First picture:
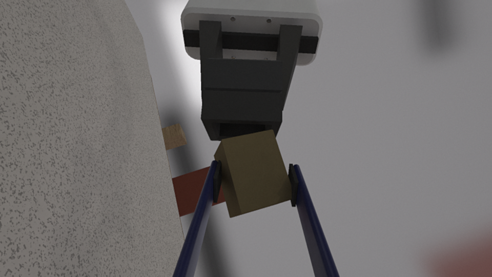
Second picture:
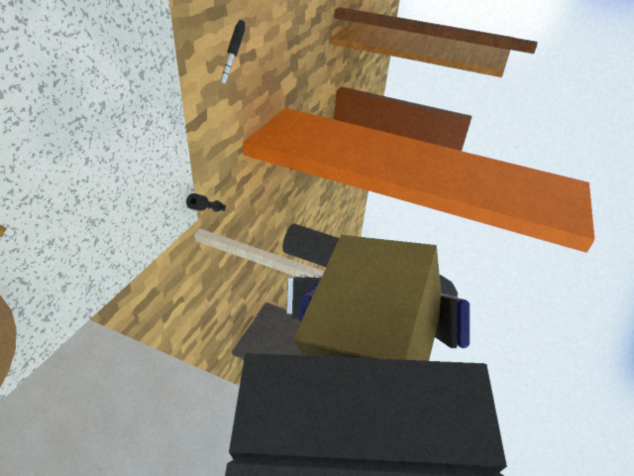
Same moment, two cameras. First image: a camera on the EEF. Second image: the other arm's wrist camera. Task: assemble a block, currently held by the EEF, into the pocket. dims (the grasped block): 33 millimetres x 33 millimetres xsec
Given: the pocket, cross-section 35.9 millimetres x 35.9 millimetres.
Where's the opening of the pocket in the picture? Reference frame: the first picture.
[241, 132]
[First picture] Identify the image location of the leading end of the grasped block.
[241, 142]
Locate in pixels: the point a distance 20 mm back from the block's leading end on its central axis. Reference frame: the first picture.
[250, 172]
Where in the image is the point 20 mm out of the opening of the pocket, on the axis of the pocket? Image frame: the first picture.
[240, 160]
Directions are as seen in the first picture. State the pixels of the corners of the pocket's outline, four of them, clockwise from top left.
[214, 123], [268, 125], [264, 140], [219, 138]
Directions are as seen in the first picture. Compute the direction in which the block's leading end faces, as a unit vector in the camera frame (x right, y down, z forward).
[-0.28, -0.92, 0.27]
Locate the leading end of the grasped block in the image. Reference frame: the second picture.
[356, 379]
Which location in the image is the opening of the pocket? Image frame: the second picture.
[357, 399]
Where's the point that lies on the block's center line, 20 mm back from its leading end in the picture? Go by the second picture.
[374, 324]
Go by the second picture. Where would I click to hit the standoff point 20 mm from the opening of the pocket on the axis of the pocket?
[357, 329]
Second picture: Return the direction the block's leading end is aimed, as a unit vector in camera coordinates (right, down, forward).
[-0.36, 0.73, -0.59]
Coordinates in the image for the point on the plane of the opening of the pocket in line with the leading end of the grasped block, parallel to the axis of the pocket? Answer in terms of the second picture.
[356, 419]
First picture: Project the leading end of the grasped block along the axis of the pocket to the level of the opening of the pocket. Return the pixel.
[242, 125]
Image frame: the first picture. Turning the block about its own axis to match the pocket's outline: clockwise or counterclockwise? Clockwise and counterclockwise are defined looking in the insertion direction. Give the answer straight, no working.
counterclockwise
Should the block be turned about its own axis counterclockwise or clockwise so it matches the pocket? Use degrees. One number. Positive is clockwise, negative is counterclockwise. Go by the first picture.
-15
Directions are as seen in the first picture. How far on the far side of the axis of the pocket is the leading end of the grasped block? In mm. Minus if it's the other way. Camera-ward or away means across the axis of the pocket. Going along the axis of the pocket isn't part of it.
-16.0
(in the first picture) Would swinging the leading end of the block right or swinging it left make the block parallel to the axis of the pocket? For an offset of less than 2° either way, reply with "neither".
right
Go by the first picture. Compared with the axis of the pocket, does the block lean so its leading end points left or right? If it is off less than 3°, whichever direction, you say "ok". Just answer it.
left
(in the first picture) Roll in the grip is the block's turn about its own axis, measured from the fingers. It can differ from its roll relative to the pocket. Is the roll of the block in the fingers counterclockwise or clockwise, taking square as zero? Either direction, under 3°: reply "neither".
clockwise
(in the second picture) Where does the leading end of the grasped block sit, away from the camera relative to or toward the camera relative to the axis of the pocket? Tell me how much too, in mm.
away, 16.0 mm
